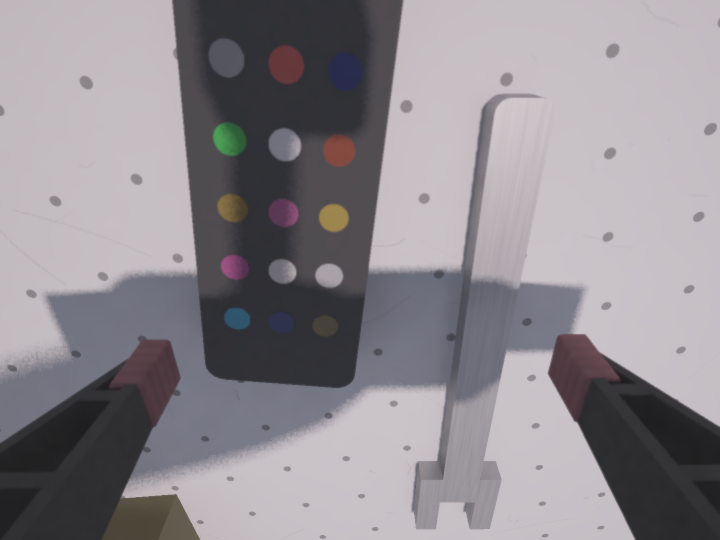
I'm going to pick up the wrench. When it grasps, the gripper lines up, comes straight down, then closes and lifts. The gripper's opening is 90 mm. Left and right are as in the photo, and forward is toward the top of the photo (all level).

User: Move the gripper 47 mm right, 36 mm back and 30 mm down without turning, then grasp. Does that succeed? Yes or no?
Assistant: Yes
